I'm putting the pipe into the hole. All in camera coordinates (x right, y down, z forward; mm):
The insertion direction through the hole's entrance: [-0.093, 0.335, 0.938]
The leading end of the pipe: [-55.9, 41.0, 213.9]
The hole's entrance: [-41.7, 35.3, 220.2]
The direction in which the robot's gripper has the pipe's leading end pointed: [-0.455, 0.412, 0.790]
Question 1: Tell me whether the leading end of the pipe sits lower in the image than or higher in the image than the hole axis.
Lower

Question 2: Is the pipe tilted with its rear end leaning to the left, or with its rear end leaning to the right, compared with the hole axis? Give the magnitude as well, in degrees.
Right, 21.8 degrees

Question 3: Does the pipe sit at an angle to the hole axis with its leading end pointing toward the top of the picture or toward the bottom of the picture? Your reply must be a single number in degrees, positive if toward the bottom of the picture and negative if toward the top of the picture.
7.0

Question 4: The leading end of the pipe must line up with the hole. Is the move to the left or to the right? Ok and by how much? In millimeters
Right, 15 mm
